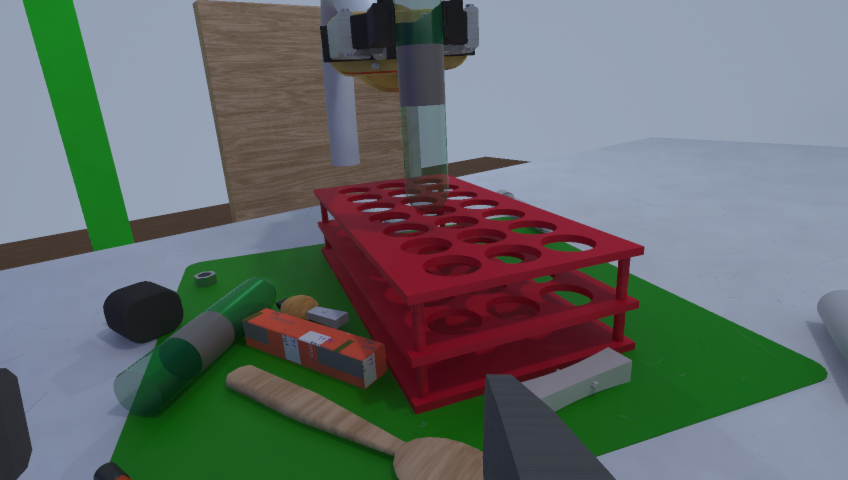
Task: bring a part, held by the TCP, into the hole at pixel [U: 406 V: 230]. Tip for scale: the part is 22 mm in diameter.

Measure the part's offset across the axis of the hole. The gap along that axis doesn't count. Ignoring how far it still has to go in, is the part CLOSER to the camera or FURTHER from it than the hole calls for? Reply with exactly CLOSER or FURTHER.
CLOSER
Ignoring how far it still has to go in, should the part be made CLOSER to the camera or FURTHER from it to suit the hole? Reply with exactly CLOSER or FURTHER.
FURTHER
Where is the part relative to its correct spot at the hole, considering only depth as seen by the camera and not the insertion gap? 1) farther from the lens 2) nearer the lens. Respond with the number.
2
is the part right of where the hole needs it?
yes
